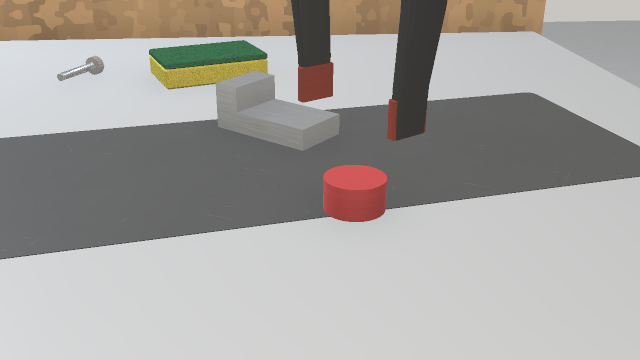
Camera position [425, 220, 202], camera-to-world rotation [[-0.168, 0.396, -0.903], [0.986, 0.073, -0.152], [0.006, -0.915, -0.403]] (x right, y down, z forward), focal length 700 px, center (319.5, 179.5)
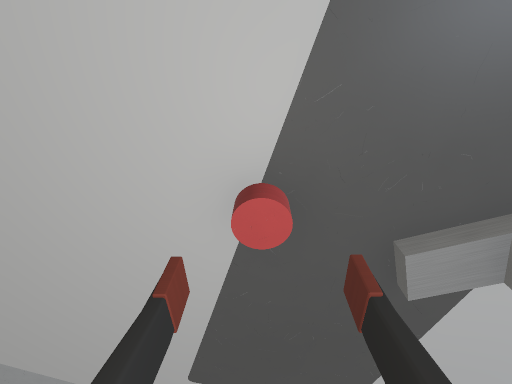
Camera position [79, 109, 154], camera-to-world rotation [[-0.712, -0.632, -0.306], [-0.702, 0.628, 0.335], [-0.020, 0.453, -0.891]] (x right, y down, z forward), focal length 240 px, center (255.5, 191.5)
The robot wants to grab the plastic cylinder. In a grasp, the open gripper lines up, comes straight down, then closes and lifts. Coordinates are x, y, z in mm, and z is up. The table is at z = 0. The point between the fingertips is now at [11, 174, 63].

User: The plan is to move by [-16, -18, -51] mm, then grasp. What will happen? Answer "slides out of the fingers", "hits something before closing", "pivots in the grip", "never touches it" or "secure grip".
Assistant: hits something before closing

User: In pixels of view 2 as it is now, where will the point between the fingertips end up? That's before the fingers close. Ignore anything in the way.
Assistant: [298, 218]

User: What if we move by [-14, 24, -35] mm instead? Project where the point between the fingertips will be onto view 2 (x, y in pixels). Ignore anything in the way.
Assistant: [254, 265]

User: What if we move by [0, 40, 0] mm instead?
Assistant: [215, 309]
